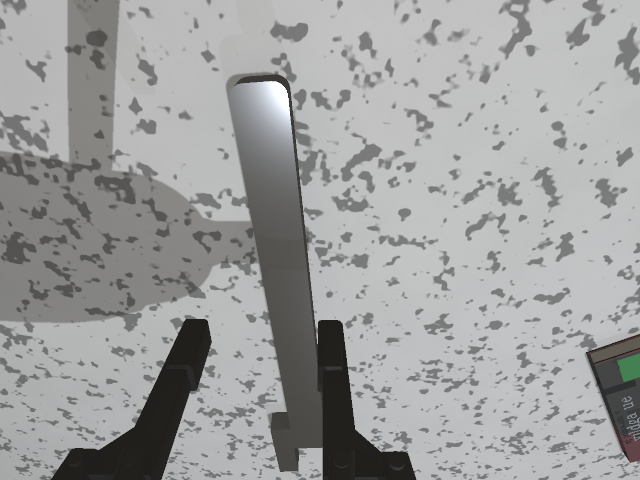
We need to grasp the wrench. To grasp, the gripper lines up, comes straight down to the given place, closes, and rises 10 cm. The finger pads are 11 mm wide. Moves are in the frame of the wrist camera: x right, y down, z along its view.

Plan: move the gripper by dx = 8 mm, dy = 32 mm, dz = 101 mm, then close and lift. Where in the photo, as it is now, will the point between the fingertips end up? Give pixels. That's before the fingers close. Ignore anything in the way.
(298, 345)

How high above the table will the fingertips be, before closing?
6 mm

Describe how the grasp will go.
It's held firmly, and lifts cleanly.

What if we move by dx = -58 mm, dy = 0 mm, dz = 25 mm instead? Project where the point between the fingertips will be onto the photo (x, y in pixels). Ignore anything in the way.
(146, 319)

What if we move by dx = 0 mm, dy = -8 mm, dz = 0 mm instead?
(264, 310)

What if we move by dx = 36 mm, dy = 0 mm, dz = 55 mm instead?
(346, 308)
